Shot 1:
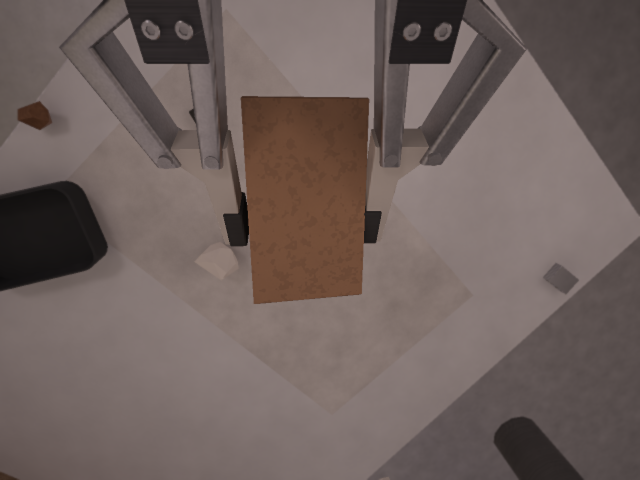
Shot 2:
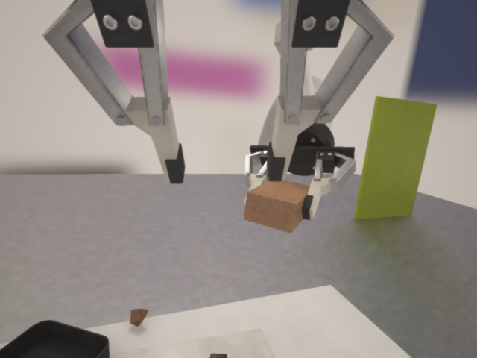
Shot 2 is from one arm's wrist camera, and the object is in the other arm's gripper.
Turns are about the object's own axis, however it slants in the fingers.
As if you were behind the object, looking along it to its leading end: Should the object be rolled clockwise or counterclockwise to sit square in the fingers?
Clockwise
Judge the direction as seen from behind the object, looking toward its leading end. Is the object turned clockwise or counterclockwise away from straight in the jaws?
Counterclockwise
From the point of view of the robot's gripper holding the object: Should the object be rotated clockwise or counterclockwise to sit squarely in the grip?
Clockwise
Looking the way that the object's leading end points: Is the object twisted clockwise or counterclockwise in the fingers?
Counterclockwise
